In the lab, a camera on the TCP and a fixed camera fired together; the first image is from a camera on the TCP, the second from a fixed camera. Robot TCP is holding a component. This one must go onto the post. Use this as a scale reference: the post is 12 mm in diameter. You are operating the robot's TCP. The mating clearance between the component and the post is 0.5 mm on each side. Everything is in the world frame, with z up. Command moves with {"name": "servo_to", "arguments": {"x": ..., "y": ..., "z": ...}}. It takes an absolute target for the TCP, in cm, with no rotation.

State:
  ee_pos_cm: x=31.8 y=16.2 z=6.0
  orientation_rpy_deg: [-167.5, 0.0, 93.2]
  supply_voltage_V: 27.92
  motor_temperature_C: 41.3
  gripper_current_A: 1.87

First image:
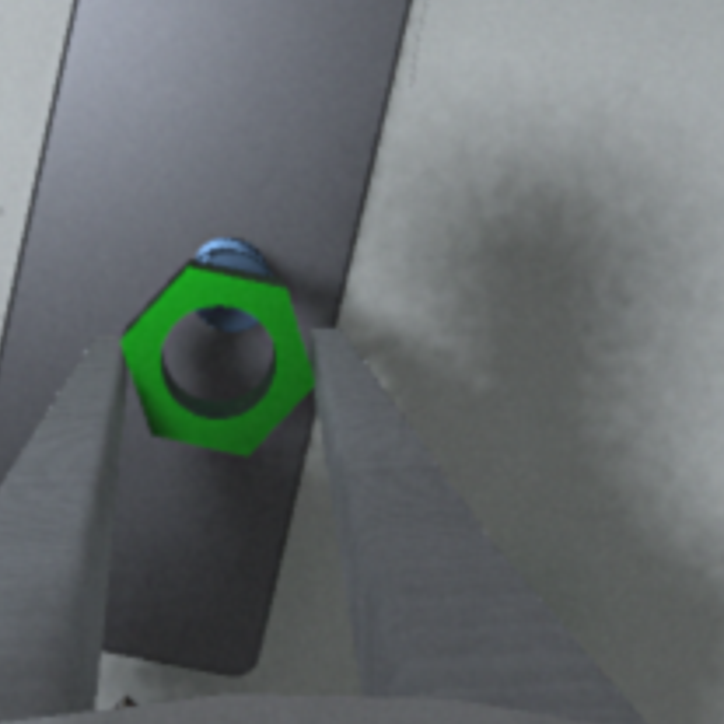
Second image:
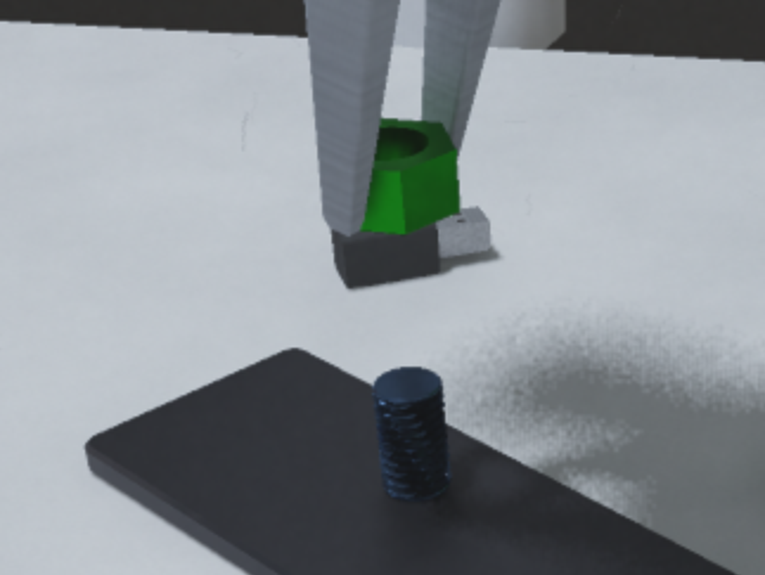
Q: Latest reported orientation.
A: [-167.5, 0.0, 93.2]
